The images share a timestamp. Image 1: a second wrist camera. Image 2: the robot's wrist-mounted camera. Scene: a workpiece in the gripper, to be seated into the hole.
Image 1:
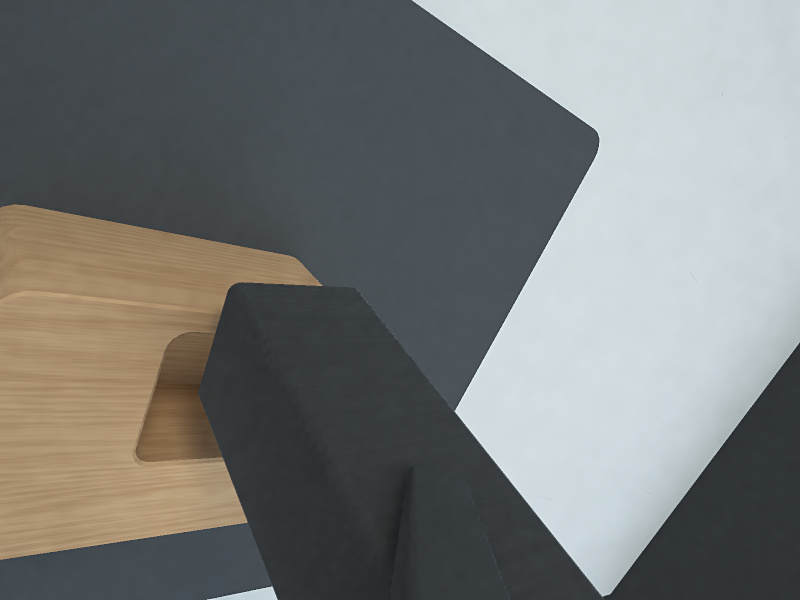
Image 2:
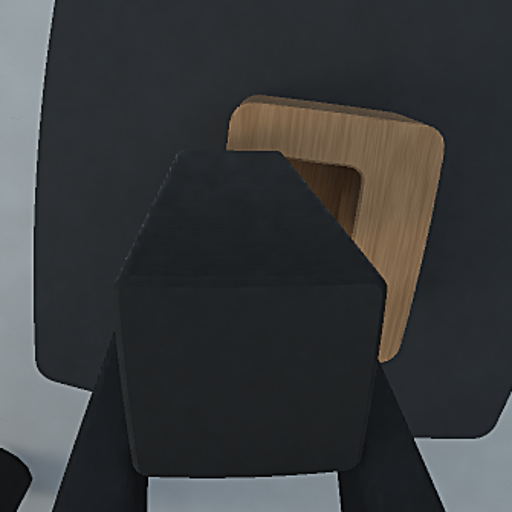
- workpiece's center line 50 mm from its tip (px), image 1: (355, 471)
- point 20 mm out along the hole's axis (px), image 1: (251, 444)
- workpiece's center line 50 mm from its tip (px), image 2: (234, 247)
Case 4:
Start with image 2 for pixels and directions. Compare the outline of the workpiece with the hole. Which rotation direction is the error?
Counterclockwise
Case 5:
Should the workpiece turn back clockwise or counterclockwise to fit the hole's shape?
clockwise
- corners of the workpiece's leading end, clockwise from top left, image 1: (232, 283), (355, 288), (316, 384), (199, 393)
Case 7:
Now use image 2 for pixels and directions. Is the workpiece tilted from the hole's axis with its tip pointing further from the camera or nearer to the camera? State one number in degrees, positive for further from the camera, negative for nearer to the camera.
+1
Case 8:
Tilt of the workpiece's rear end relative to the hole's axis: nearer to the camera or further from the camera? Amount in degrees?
nearer, 1 degree
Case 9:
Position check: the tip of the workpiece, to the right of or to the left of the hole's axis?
left
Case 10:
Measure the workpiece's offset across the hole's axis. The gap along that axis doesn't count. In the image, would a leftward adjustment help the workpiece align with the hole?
No
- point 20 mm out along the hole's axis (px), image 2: (300, 235)
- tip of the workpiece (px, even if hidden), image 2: (229, 202)
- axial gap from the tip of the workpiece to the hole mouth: 6.2 mm
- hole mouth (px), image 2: (297, 218)
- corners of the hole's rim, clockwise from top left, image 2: (246, 154), (364, 169), (344, 277), (234, 264)
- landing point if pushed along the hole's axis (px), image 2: (231, 198)
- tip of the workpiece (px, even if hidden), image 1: (279, 339)
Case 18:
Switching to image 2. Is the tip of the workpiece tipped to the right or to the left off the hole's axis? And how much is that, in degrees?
left, 6 degrees
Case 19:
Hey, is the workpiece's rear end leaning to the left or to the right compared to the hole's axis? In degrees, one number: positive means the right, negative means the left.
+6
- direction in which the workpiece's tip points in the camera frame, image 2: [-0.07, -0.18, 0.98]
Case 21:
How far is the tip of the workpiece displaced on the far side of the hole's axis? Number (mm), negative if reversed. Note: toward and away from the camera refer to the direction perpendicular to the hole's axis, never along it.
-6.4
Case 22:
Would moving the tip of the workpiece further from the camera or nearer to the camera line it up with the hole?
further
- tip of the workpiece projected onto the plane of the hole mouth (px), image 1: (271, 329)
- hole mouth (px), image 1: (229, 402)
